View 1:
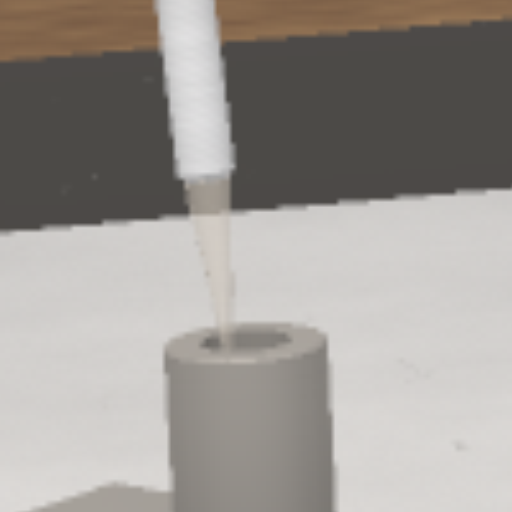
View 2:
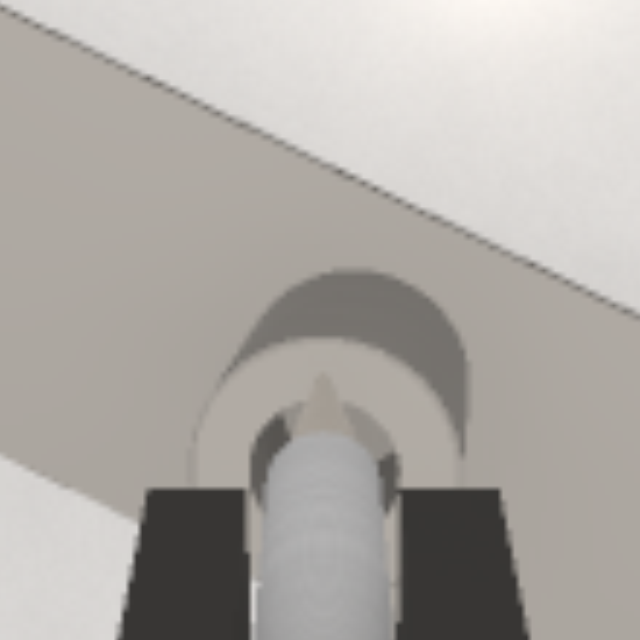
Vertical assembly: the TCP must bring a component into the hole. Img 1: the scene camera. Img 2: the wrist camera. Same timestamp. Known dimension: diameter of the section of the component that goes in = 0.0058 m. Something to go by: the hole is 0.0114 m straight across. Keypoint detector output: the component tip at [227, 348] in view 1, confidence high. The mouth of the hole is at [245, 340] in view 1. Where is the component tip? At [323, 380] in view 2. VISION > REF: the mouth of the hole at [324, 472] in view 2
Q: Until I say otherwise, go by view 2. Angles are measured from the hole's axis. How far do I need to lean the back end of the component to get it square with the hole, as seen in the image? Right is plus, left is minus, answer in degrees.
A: -6°
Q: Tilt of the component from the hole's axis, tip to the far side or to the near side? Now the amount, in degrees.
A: near side, 2°
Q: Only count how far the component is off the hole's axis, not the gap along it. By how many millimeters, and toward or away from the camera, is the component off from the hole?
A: 7 mm toward the camera.
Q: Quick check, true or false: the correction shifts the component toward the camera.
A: False
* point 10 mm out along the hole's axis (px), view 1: [241, 262]
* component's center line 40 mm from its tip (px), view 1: [188, 29]
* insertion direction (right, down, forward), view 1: [0.04, 0.99, 0.11]
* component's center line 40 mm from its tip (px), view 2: [323, 603]
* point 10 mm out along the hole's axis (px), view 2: [310, 512]
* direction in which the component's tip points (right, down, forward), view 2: [0.00, -0.27, 0.96]
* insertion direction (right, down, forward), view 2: [0.09, -0.20, 0.98]
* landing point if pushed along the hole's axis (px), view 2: [324, 378]
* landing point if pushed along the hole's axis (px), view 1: [228, 354]
